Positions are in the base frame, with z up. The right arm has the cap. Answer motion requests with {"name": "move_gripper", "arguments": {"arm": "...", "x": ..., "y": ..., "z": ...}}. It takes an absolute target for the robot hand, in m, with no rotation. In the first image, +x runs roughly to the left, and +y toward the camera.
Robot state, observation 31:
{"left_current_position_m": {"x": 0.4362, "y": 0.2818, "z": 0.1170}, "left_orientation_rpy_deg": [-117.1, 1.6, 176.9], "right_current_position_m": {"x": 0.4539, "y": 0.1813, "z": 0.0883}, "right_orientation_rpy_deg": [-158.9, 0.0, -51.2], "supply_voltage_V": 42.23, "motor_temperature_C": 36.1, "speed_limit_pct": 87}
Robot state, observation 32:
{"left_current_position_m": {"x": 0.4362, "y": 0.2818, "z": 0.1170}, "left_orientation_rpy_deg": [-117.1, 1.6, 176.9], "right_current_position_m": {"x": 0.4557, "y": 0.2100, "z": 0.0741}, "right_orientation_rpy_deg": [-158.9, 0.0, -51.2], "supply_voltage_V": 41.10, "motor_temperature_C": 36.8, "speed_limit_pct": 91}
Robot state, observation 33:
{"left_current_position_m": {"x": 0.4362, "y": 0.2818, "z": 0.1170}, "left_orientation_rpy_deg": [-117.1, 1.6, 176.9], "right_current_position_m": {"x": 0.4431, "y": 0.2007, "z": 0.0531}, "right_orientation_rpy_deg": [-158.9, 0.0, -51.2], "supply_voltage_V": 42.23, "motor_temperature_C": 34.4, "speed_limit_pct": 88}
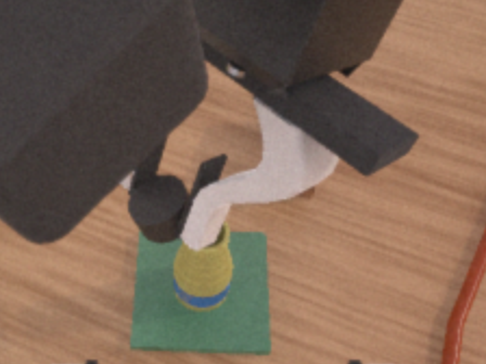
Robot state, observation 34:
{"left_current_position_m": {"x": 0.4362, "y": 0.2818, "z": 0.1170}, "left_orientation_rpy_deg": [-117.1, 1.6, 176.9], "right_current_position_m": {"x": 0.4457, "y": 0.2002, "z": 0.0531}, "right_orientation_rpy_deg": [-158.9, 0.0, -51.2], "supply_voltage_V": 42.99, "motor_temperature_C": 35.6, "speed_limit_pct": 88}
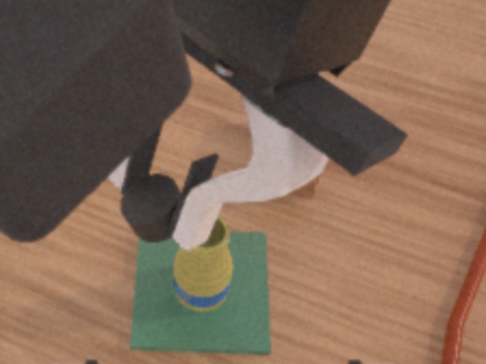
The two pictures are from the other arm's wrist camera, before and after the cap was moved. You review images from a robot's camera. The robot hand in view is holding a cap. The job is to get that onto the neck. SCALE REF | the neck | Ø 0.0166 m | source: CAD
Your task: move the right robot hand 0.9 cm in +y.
{"name": "move_gripper", "arguments": {"arm": "right", "x": 0.4457, "y": 0.2092, "z": 0.0531}}
